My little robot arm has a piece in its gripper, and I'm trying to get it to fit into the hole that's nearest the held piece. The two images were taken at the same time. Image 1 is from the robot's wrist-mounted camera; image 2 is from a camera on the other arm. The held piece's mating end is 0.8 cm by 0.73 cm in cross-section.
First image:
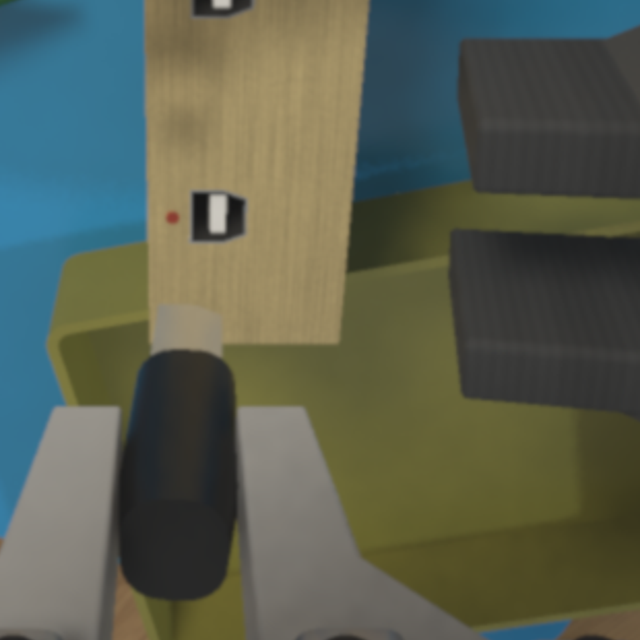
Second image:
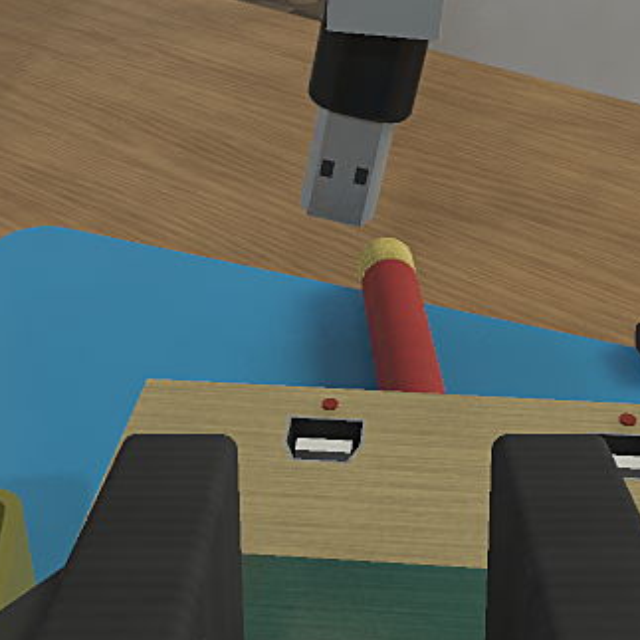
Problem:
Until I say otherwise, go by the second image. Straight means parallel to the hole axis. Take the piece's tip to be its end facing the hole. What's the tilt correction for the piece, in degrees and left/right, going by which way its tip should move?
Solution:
12° right
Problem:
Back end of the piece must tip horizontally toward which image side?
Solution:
Left
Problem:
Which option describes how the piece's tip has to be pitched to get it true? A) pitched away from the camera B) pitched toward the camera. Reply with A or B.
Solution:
A
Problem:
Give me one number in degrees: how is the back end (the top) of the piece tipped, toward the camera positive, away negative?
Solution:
-2°
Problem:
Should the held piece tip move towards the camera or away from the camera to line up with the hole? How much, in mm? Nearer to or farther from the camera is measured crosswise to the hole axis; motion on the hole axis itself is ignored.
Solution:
4 mm towards
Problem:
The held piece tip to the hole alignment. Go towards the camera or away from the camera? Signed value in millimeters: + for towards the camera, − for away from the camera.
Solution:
4
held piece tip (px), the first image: (190, 335)
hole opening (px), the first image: (218, 217)
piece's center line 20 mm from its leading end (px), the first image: (182, 442)
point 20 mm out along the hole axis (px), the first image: (224, 304)
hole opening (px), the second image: (323, 439)
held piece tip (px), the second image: (336, 209)
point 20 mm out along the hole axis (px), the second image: (321, 287)
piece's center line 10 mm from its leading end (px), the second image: (355, 121)
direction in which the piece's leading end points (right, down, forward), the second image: [-0.21, 0.88, 0.43]
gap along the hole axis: 27 mm
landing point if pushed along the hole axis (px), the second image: (337, 417)
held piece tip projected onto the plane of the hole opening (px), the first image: (188, 210)
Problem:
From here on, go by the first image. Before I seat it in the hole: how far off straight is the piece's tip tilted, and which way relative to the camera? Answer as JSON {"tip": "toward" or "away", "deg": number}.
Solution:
{"tip": "away", "deg": 11}
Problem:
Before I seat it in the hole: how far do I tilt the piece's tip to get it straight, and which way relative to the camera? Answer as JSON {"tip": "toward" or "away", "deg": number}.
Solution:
{"tip": "toward", "deg": 11}
